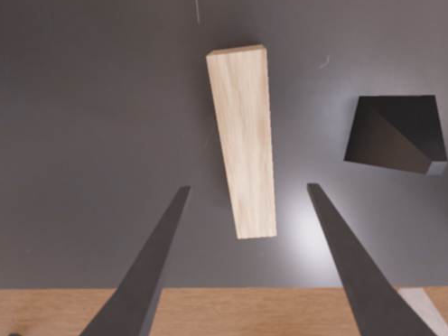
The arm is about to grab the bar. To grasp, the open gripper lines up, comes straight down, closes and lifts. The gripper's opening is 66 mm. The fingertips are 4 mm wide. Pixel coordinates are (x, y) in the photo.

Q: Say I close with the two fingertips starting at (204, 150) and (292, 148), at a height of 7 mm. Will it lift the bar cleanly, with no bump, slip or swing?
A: Yes
